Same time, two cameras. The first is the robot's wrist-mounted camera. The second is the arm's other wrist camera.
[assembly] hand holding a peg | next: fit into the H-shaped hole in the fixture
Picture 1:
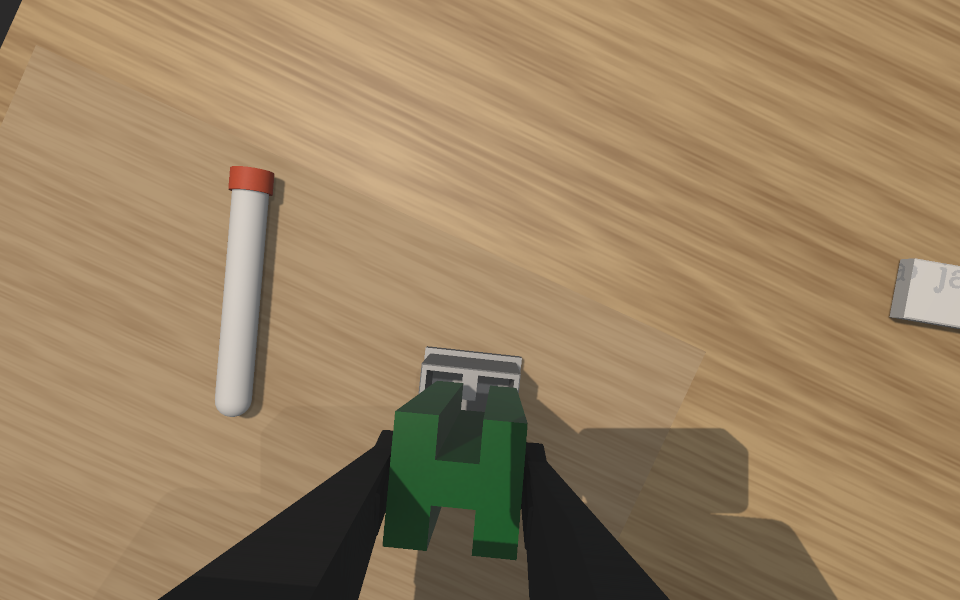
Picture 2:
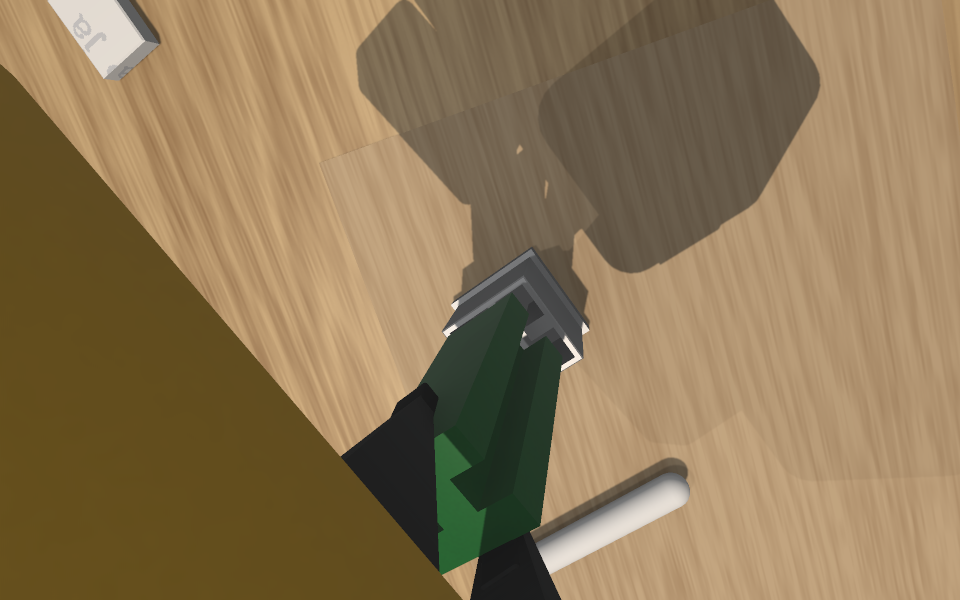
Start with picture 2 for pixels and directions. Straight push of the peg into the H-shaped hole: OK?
Not yet. Tilt the peg's back end 5° to the near side, pivoting on its tip. Move the peg 2.0 mm right and 1.7 mm to the far side. Then push it straight in.

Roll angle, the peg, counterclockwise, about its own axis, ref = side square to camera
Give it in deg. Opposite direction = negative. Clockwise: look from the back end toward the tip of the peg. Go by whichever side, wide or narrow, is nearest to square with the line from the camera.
-34

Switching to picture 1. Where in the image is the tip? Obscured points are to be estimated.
(473, 424)

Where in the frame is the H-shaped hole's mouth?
(465, 418)

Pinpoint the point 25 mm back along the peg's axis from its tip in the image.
(468, 438)

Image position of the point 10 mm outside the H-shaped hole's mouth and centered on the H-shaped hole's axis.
(464, 425)

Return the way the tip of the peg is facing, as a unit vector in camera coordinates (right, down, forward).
[0.03, 0.06, 1.00]

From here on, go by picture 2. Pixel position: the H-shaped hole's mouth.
(511, 345)

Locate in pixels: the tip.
(504, 346)

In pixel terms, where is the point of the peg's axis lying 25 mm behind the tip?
(490, 384)

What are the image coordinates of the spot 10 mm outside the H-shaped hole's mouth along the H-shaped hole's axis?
(508, 356)

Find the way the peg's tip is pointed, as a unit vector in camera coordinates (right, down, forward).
[0.19, -0.34, 0.92]

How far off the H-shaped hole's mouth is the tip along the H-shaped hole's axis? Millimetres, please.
7.3 mm

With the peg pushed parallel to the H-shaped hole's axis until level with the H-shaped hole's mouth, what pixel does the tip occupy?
(507, 338)

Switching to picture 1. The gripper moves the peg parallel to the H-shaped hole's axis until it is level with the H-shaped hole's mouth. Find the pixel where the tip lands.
(473, 419)
